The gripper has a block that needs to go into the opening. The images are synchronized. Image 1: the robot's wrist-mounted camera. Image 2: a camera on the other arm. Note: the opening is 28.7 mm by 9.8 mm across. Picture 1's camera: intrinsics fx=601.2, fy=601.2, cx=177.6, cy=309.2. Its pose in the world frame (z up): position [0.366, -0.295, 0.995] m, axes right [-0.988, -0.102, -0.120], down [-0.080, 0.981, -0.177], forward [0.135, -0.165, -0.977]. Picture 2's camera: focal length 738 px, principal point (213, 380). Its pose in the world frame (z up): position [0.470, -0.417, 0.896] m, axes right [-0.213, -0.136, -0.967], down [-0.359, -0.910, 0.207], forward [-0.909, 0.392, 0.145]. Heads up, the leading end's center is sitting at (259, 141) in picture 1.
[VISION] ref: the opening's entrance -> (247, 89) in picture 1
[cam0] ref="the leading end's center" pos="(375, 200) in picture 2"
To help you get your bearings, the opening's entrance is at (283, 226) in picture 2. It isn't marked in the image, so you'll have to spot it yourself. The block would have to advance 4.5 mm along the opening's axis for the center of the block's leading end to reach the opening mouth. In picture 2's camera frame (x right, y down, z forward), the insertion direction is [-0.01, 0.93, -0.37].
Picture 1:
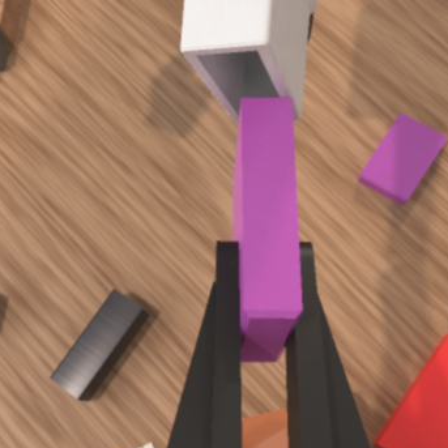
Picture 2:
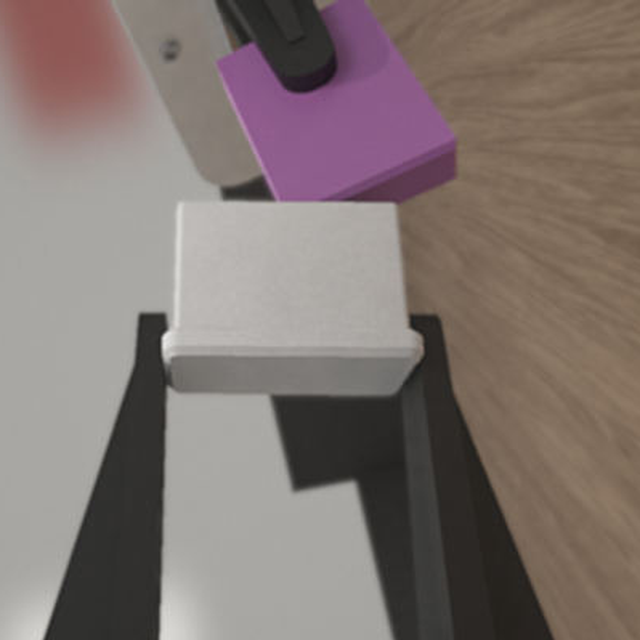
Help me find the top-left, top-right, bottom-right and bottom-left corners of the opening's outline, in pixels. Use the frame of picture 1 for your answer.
(195, 55), (257, 50), (289, 117), (240, 119)
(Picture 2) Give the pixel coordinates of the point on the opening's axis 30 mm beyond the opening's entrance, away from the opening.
(279, 77)
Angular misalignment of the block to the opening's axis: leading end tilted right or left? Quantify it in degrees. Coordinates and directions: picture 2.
right, 18.1 degrees
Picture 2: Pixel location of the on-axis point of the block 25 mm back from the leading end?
(320, 100)
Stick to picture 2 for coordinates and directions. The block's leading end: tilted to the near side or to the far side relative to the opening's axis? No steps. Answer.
near side
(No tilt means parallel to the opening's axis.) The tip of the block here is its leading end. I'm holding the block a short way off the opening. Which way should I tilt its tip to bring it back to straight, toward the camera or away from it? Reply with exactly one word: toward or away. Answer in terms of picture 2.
away
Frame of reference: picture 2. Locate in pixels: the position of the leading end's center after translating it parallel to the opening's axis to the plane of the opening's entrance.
(378, 224)
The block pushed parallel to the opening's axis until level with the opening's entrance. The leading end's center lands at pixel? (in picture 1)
(260, 118)
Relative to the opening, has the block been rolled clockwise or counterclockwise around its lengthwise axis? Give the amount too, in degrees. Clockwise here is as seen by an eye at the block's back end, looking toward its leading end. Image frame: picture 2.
clockwise, 17.2 degrees
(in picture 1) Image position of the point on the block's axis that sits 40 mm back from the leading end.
(263, 333)
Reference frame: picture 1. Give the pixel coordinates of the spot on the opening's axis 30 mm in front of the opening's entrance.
(233, 260)
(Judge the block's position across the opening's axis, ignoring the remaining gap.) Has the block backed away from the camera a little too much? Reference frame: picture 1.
Yes
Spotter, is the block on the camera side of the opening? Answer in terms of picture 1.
No
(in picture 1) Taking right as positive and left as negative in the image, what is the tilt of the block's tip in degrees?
-4.8°
